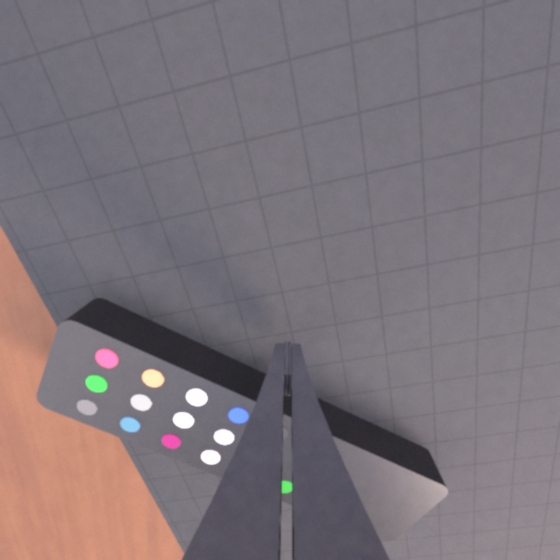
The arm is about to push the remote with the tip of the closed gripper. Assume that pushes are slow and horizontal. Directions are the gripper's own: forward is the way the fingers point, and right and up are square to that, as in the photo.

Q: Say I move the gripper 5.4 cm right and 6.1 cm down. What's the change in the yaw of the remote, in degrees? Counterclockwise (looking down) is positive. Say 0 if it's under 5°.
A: -8

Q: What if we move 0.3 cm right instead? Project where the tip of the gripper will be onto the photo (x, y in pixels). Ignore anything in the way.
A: (295, 351)

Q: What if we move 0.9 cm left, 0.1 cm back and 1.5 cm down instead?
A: (264, 387)
